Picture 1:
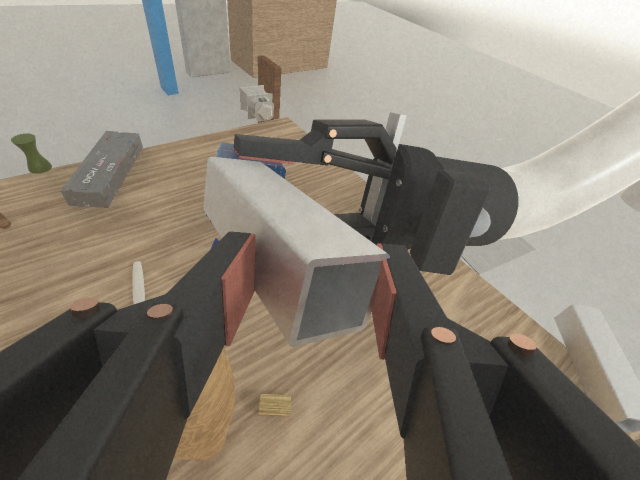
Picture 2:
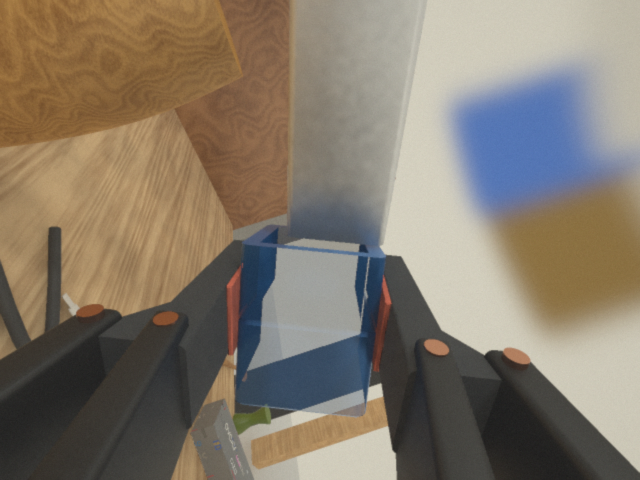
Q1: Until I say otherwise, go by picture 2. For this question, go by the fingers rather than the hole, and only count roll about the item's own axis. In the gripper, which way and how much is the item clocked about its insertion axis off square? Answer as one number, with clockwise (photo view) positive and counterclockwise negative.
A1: 11°

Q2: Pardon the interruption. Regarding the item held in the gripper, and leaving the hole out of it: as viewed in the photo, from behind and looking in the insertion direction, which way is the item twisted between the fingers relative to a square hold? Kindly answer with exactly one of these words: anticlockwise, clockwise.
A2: clockwise

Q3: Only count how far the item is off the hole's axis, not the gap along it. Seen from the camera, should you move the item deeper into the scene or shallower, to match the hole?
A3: Shallower

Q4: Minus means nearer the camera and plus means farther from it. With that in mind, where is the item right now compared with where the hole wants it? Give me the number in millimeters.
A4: +8.0 mm

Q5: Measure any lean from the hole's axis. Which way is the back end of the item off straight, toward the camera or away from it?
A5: Toward the camera, by 19°.

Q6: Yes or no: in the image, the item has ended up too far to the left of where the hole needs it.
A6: No
